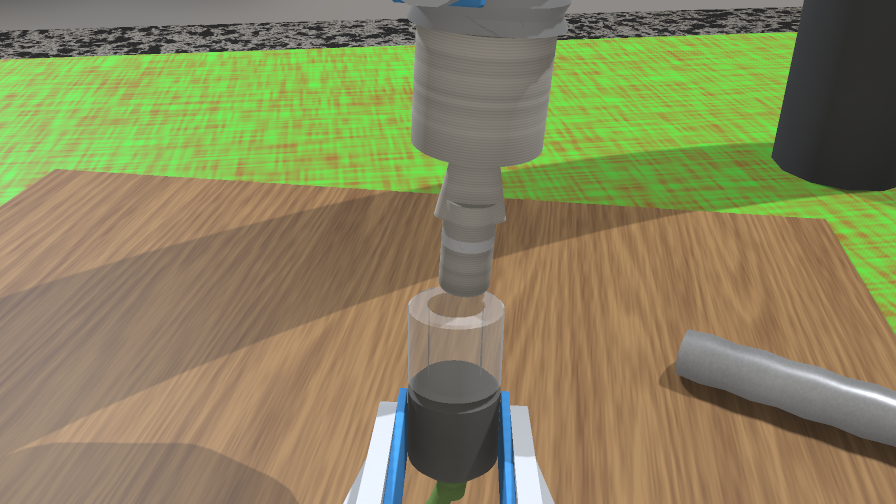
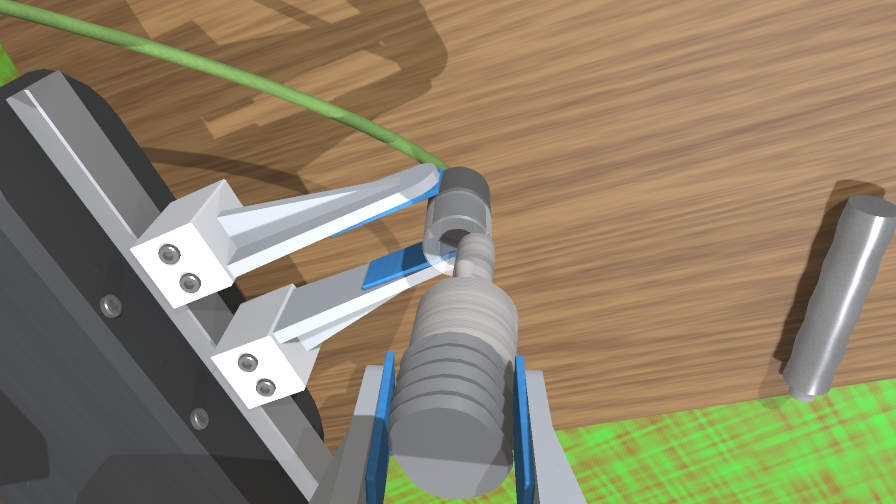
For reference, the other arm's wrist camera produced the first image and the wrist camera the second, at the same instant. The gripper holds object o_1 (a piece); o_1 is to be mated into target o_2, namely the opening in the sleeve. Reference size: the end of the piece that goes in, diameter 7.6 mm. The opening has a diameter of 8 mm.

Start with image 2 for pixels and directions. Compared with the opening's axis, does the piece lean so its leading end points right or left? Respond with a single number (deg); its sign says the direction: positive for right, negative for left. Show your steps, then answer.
Leading end at [476, 248]
50 mm back along its center line: [450, 436]
If it were straight, that would be at [477, 412]
The difference has a component of 26.2 px left
At about 6.96 px/mm, that's 26.2 / 6.96 = 3.8 mm
Its back end leans asin(3.8 / 50) = 4° that way, so its leading end points right
=> 4
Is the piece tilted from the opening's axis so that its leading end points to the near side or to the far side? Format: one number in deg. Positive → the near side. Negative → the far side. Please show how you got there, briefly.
Leading end at [476, 248]
50 mm back along its center line: [450, 436]
If it were straight, that would be at [477, 412]
The difference has a component of 26.0 px to the far side
At about 5.43 px/mm, that's 26.0 / 5.43 = 4.8 mm
Its back end leans asin(4.8 / 50) = 6° that way, so its leading end points to the near side
=> 6
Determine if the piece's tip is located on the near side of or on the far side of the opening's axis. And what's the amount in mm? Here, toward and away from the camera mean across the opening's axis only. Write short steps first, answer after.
Image 2: leading end at [476, 248], opening at [457, 247]
Image 1: leading end at [463, 284], opening at [456, 304]
Let g be the gap along the axis, d the offset away from image 2's camera, and s the offset to the right in image 2
s ≈ 3.9 mm
In image 2 it looks 0.0 mm out along the axis: 0.47 g + 0.88 d - 0.02 s = 0.0
In image 1 it looks 3.0 mm out along the axis: 0.9 g - 0.19 d + 0.39 s = 3.0
Solving: g = 1.5 mm, d = -0.7 mm
=> 0.7 mm to the near side
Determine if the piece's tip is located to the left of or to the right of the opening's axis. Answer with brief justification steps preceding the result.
Leading end at [476, 248], opening at [457, 247]
Gap along the axis ≈ 1.5 mm
Pushed straight in, it lands at [476, 244]
Its miss has a component of 19.4 px right
Scale that way ≈ 5.01 px/mm
Offset = 19.4 / 5.01 = 3.9 mm
=> right
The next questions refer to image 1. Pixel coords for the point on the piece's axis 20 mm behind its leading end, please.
[475, 158]
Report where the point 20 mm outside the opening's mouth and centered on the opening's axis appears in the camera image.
[459, 170]
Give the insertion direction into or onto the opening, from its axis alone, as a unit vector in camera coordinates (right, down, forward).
[-0.02, 0.93, 0.38]
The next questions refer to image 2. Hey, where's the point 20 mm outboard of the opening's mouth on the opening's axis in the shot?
[455, 300]
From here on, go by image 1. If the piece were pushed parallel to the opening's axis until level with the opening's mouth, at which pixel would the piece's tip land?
[463, 293]
